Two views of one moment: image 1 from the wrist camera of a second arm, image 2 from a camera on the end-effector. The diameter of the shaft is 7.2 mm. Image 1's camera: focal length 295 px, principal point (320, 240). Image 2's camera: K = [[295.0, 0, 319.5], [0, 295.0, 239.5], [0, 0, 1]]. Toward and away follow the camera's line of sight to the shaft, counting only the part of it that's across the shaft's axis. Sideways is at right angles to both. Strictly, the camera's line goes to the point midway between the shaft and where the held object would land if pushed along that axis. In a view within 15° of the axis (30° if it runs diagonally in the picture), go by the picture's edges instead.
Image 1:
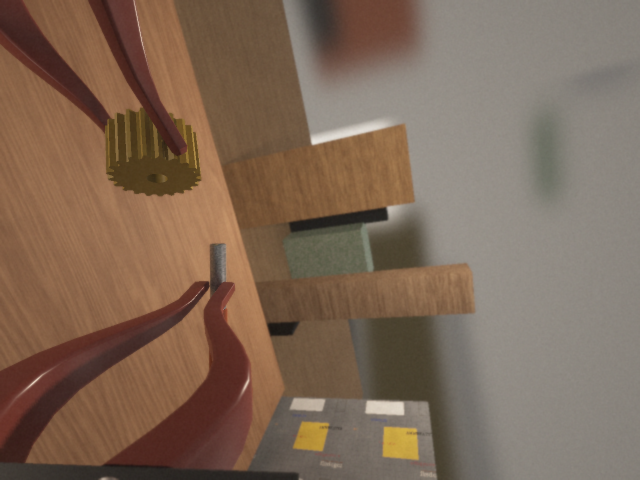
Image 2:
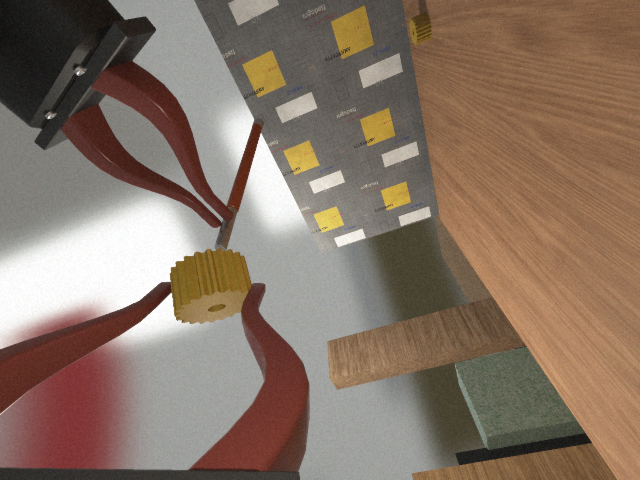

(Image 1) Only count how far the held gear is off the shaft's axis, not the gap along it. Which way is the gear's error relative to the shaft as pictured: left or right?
Left
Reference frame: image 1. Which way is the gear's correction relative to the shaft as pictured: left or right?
Right
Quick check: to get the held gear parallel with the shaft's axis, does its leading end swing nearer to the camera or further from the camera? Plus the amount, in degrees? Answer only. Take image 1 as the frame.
further, 23 deg
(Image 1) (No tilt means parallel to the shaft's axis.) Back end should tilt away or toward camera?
toward
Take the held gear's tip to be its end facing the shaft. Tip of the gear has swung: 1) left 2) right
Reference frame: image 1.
2
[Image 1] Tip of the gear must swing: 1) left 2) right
1
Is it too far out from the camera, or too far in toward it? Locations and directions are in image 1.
Too far in toward the camera, 4.3 mm.
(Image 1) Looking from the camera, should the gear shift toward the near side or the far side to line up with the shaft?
Far side
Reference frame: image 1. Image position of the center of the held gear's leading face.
(157, 178)
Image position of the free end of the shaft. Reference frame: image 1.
(218, 243)
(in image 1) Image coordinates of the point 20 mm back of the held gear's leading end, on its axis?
(154, 136)
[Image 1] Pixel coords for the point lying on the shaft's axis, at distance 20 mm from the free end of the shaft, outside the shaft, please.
(217, 199)
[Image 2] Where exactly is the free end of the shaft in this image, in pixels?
(220, 248)
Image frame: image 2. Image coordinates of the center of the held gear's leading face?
(209, 268)
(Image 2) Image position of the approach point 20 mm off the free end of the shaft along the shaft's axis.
(211, 278)
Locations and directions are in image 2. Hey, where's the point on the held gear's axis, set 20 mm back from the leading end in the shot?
(216, 307)
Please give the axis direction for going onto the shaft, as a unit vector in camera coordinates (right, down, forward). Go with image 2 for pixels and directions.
[0.04, -0.79, 0.61]
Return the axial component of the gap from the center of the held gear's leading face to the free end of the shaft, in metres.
0.0273 m
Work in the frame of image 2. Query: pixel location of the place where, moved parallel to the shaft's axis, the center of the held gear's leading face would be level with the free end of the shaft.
(223, 223)
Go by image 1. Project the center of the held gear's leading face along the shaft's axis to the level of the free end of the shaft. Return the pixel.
(158, 245)
